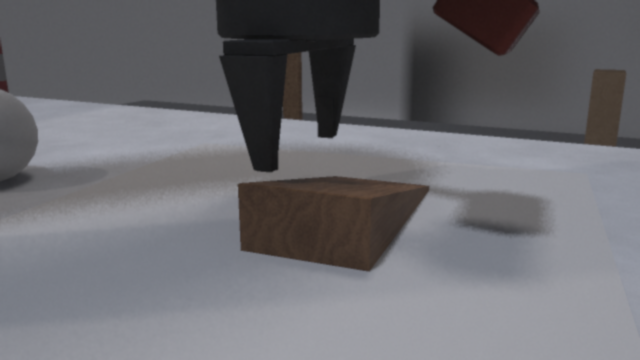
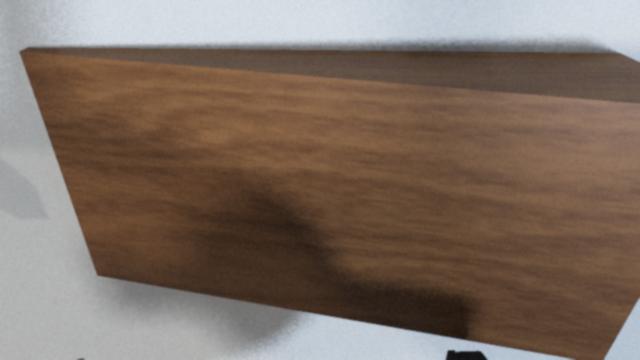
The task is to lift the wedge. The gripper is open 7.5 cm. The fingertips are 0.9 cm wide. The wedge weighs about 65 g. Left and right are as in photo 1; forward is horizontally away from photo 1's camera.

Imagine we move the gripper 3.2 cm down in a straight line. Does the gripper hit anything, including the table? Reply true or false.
true
